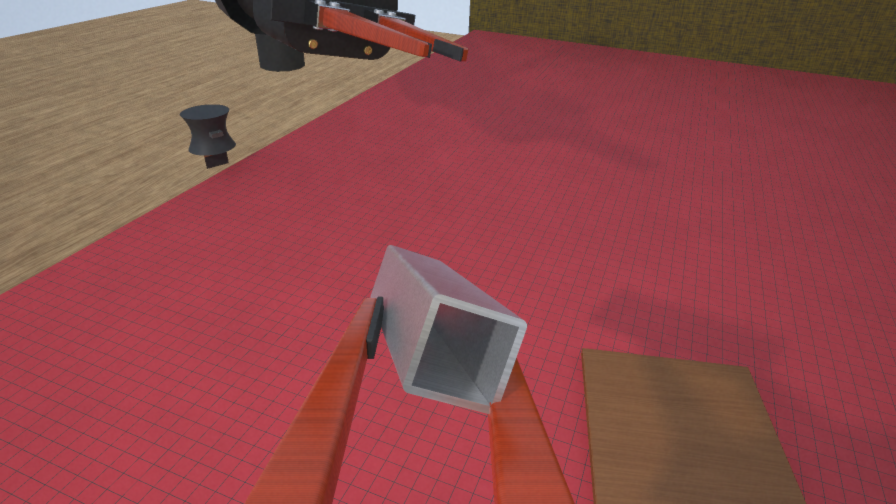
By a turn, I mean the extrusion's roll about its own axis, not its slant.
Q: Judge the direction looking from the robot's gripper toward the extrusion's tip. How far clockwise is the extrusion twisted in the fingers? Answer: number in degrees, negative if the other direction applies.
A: 19.6
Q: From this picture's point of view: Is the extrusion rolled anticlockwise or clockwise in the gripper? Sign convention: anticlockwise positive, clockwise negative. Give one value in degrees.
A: -19.6
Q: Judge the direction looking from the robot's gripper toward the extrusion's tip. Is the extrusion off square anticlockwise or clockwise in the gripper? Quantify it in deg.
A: Clockwise, 19.6°
